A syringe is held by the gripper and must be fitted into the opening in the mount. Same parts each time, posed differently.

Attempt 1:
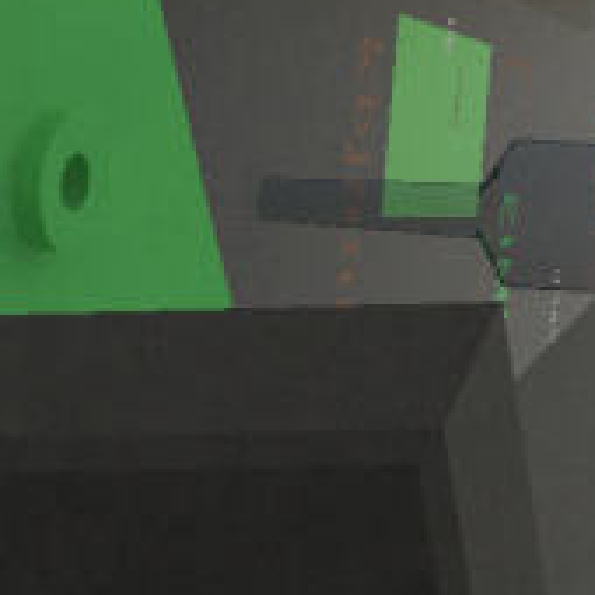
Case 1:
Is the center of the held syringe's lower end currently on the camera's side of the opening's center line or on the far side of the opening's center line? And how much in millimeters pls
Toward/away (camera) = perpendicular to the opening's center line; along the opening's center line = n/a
1.2 mm to the camera's side

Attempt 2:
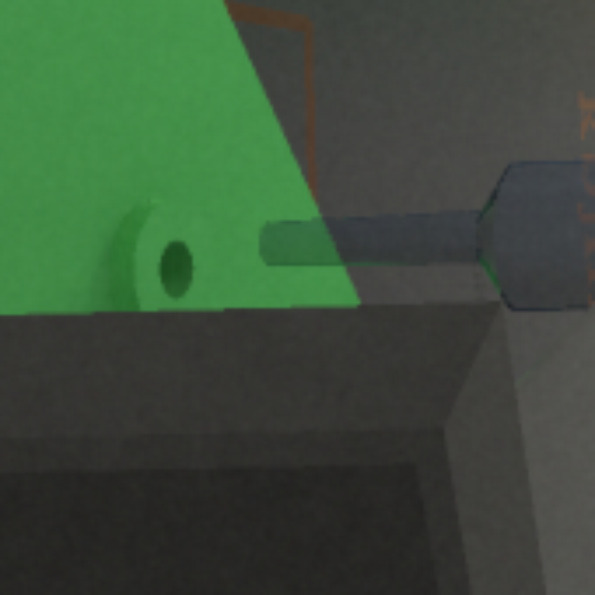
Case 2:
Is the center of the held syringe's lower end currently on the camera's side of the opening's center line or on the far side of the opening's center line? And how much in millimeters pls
0.2 mm to the camera's side

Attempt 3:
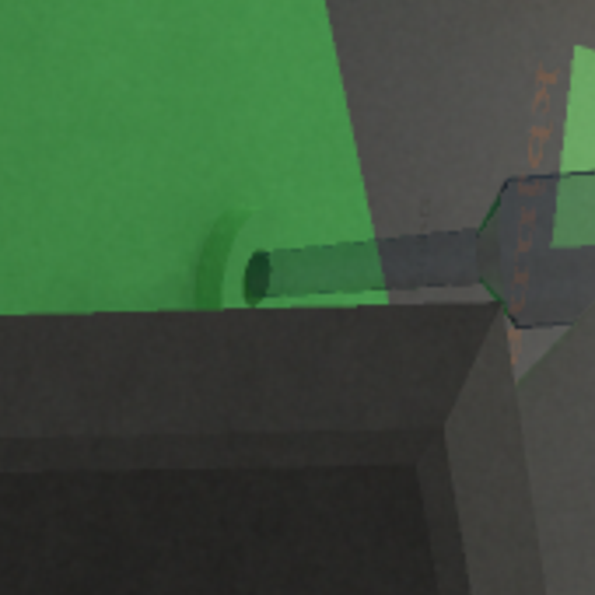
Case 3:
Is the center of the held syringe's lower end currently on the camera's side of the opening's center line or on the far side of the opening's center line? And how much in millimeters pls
7.0 mm to the camera's side
